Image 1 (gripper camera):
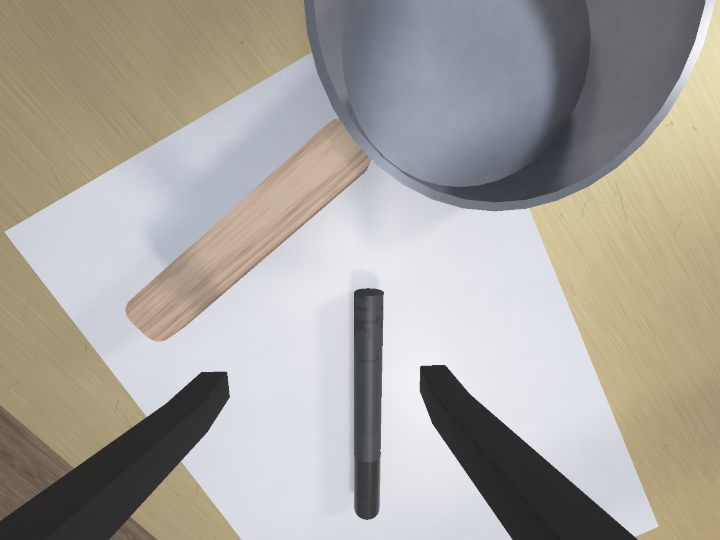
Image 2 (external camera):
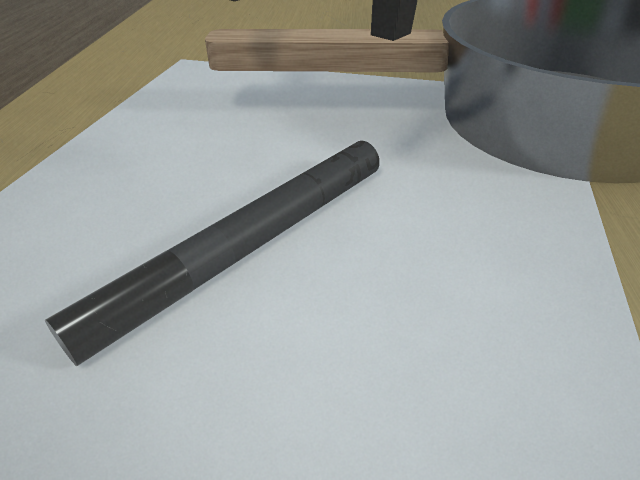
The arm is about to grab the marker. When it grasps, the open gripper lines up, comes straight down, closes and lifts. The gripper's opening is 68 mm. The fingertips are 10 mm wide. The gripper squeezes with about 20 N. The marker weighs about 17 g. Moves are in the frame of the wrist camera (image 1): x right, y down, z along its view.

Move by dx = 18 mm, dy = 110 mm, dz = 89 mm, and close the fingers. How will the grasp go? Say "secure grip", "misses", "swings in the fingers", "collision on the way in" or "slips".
secure grip

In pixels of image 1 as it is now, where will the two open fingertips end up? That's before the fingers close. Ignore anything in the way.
[315, 504] and [420, 499]

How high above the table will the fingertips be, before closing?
3 mm

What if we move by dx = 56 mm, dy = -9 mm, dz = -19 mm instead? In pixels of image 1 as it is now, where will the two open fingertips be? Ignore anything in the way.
[393, 379] and [620, 372]
